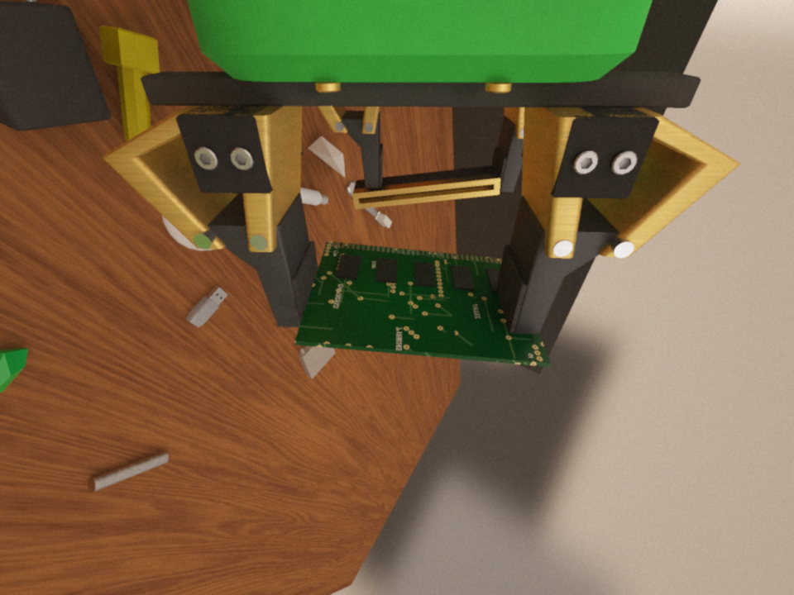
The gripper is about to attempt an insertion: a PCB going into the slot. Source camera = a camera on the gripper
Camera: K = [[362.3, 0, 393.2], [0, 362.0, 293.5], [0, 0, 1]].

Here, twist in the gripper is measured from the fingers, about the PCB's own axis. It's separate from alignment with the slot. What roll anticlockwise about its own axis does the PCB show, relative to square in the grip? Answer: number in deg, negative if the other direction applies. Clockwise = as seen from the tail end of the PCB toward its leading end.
-6
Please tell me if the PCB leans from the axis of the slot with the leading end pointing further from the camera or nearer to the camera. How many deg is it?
Nearer, 2°
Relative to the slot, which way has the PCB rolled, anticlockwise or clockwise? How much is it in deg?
Clockwise, 12°
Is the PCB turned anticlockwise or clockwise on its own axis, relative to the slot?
Clockwise
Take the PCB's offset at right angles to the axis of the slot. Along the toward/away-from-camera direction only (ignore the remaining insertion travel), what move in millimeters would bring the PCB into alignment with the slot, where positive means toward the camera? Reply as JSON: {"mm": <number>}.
{"mm": -4.2}
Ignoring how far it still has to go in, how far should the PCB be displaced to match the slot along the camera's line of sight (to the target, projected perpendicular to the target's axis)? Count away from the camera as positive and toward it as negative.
+4.2 mm
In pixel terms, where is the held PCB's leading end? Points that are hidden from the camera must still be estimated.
(418, 251)
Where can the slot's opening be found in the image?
(425, 194)
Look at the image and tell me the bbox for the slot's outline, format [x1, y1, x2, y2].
[358, 184, 494, 203]
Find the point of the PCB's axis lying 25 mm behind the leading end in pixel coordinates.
(421, 290)
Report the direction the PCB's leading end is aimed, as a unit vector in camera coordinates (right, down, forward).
[0.02, -0.63, 0.77]
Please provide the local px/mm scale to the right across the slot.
1.8
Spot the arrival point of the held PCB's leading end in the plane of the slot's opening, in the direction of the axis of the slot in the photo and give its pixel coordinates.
(412, 189)
